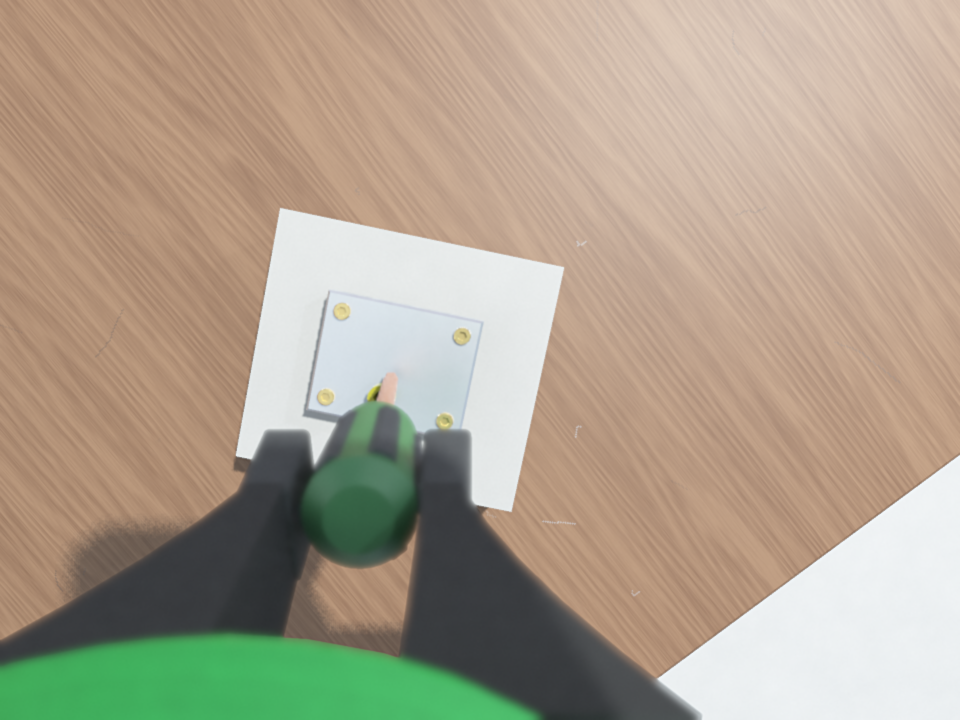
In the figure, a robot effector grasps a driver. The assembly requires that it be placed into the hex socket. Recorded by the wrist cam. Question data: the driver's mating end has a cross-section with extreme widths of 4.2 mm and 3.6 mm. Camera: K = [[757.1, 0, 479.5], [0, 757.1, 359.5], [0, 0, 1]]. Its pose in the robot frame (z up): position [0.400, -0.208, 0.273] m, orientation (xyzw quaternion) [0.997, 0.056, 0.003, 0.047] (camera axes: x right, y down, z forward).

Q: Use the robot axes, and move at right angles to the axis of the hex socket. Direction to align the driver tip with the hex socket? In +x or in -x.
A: -x
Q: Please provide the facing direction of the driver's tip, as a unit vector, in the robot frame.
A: [-0.09, 0.01, -1.00]
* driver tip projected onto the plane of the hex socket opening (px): (391, 378)
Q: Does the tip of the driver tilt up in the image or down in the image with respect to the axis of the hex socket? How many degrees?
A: up, 1 degree
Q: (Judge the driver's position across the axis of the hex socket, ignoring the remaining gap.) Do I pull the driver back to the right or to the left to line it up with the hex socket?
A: left
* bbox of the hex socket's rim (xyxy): [373, 391, 387, 405]
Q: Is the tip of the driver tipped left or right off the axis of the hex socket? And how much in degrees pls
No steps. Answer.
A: left, 5 degrees
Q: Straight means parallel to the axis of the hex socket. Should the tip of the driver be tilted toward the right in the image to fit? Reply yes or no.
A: yes
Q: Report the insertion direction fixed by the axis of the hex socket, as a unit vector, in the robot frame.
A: [0.00, 0.00, -1.00]
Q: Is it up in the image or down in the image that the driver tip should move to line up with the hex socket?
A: down
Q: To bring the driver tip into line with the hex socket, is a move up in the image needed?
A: no
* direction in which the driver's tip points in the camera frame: [-0.08, -0.11, 0.99]
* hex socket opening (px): (380, 398)
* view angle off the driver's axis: 8 degrees
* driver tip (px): (390, 378)
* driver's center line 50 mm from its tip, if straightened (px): (365, 404)
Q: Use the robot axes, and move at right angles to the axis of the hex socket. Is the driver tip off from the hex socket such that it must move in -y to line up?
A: yes
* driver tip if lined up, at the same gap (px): (380, 398)
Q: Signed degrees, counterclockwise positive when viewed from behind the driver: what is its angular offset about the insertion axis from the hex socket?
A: +12
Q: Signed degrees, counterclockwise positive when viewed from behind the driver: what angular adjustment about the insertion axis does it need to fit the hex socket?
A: -12
